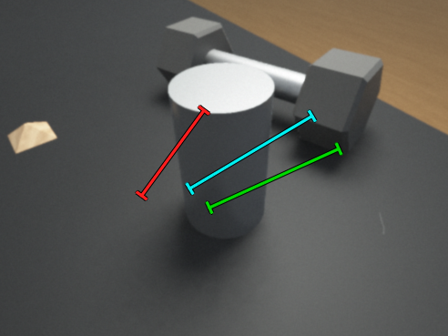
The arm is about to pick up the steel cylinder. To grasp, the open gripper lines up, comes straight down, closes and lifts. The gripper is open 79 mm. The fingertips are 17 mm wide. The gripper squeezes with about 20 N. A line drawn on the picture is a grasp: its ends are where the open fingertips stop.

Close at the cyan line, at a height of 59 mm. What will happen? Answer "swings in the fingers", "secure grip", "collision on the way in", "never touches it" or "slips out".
slips out
